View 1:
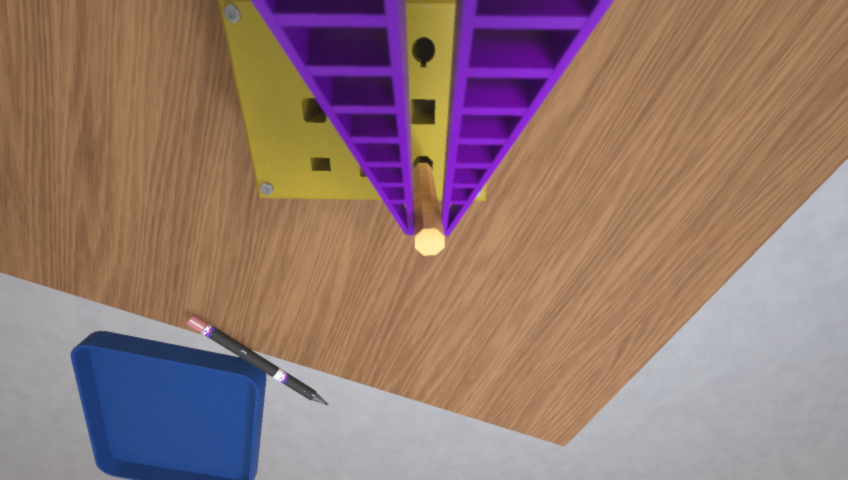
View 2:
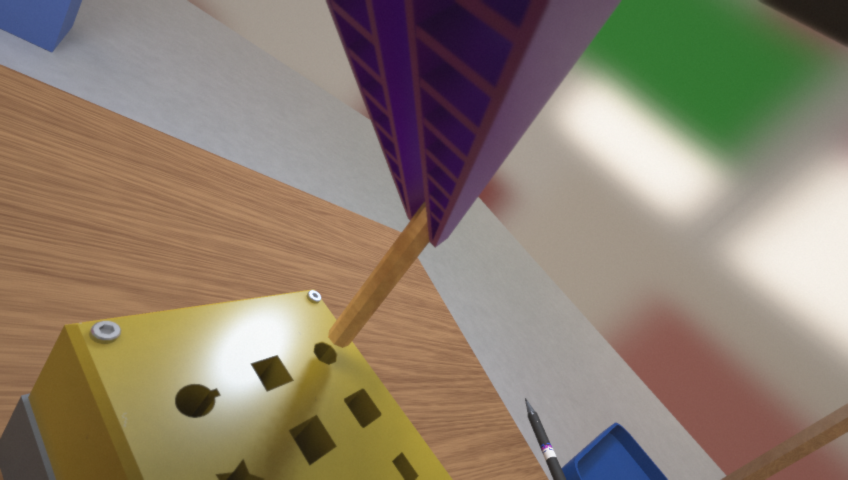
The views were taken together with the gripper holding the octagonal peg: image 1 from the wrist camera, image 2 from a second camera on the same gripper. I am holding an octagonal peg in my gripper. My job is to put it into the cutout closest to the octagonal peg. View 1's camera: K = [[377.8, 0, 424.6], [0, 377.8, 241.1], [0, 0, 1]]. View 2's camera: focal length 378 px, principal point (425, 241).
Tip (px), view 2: (338, 338)
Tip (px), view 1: (422, 172)
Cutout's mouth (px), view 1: (422, 165)
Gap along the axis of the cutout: 7.9 mm
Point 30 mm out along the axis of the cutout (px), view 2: (375, 294)
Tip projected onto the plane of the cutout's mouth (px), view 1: (422, 166)
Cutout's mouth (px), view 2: (325, 352)
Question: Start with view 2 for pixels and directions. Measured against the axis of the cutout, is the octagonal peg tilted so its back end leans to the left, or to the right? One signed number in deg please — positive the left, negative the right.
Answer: 3.0
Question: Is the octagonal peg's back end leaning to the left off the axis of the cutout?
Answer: Yes
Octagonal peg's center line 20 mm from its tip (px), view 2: (370, 296)
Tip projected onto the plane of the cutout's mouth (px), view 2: (326, 352)
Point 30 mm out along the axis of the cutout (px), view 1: (421, 189)
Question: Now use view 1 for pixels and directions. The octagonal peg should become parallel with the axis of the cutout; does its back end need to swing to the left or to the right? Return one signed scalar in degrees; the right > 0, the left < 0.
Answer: -2.6
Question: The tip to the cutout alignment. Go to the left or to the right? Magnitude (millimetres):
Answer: 0.0 mm
